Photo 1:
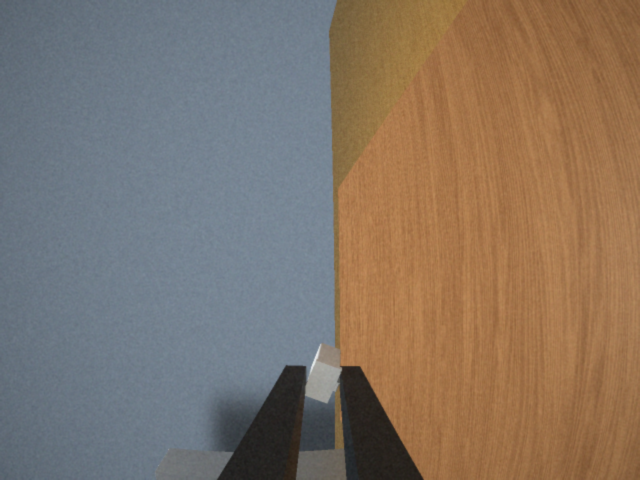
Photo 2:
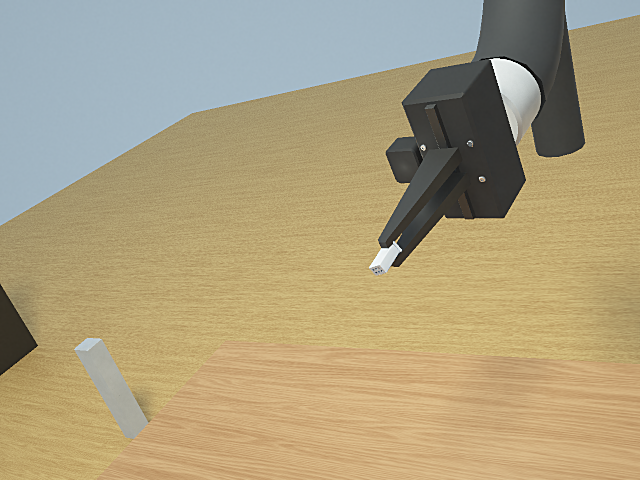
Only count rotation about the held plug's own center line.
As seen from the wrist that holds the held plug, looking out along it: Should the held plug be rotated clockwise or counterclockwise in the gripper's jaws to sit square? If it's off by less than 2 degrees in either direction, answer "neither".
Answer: counterclockwise

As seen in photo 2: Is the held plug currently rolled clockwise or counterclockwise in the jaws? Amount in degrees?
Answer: counterclockwise, 20 degrees

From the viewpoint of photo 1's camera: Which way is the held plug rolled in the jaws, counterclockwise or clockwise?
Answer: clockwise

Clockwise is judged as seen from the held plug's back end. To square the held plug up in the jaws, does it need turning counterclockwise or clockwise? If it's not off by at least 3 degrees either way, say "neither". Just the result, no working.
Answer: counterclockwise
